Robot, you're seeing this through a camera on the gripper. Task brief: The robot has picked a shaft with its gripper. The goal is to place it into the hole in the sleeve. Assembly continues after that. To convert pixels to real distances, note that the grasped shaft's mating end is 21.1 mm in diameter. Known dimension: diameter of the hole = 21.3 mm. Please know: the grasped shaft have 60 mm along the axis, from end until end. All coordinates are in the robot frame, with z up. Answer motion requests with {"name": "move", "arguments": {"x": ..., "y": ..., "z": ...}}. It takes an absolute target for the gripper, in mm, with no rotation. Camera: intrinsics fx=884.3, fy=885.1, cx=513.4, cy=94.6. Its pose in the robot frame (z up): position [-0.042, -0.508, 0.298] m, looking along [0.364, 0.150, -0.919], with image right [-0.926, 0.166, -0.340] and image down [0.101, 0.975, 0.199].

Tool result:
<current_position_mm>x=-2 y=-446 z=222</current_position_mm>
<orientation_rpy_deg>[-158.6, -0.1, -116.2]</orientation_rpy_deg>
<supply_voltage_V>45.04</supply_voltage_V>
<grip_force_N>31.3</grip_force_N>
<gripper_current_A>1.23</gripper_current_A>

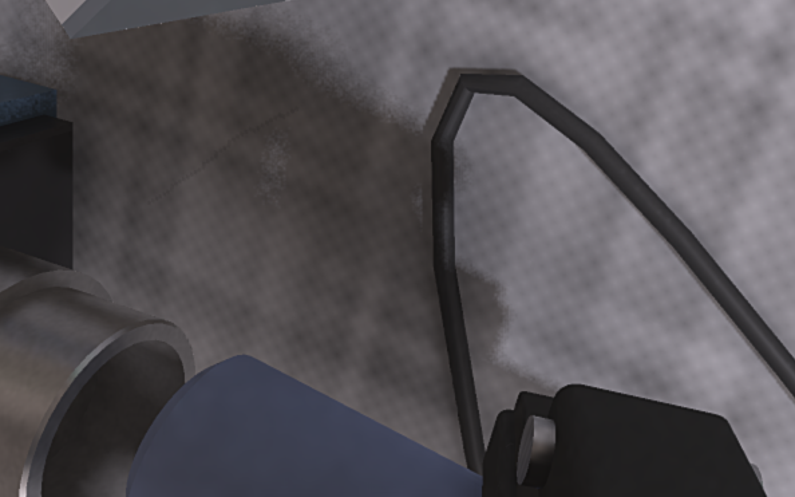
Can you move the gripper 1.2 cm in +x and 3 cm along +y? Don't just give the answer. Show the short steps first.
Now at x=-2 y=-446 z=222
Move by x=12 y=30 z=0
x: -2 + 12 = 10
y: -446 + 30 = -416
z: 222 + 0 = 222
Final answer: {"name": "move", "arguments": {"x": 10, "y": -416, "z": 222}}
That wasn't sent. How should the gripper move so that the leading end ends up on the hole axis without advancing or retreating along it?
{"name": "move", "arguments": {"x": -2, "y": -444, "z": 223}}
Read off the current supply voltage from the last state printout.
45.04 V
